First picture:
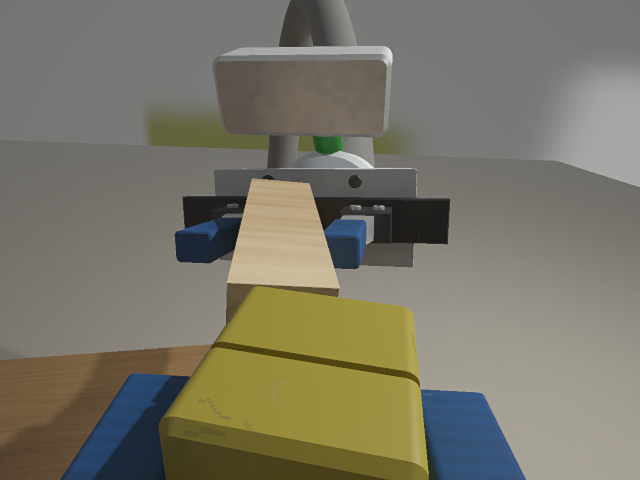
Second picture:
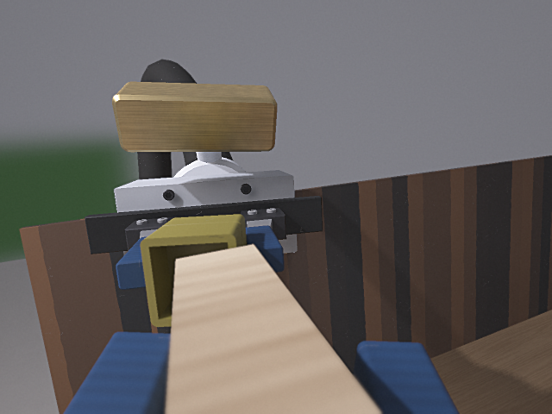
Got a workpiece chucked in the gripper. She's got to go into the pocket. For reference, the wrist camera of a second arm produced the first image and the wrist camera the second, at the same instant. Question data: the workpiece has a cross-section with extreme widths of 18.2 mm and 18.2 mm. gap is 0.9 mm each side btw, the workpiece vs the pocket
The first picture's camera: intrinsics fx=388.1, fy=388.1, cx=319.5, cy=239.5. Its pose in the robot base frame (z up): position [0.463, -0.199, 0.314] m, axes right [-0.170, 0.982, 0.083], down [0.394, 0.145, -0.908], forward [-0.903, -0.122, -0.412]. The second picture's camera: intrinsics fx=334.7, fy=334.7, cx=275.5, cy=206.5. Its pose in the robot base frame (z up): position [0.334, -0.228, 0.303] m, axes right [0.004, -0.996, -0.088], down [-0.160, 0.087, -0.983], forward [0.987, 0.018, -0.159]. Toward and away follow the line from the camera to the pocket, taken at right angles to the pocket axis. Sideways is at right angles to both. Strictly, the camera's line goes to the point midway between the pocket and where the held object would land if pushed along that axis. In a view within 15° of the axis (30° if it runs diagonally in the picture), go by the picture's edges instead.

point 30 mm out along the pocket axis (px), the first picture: (345, 275)
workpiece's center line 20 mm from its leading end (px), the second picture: (233, 329)
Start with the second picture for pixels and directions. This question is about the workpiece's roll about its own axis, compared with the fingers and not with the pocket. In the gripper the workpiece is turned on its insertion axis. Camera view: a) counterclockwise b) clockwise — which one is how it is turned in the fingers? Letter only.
a
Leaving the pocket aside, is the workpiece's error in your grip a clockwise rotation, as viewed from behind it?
No
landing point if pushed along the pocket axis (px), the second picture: (224, 278)
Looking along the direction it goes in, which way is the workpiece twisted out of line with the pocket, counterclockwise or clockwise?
It's twisted 3° counterclockwise out of line.
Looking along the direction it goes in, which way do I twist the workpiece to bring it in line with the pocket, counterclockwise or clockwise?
Twist it 3° clockwise.
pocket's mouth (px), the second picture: (192, 281)
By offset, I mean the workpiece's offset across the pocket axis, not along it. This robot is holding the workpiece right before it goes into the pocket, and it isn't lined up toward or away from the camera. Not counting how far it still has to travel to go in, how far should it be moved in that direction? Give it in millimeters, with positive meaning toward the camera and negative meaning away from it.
-4.6 mm
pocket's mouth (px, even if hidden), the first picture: (323, 363)
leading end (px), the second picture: (221, 287)
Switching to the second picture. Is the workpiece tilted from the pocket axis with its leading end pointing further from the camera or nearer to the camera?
further
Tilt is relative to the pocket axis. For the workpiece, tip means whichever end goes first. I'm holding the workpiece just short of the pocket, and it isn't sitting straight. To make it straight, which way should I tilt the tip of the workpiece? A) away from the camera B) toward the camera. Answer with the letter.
B
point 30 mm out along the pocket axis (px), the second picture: (148, 353)
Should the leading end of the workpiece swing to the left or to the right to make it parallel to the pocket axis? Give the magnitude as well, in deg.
13° right
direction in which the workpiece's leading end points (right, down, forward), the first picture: [0.10, 0.39, -0.91]
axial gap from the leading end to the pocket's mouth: 5.5 mm
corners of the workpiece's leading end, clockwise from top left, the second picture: (175, 259), (253, 244), (262, 313), (188, 330)
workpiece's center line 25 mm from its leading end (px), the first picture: (279, 265)
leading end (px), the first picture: (280, 332)
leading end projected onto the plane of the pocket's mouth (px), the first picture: (271, 352)
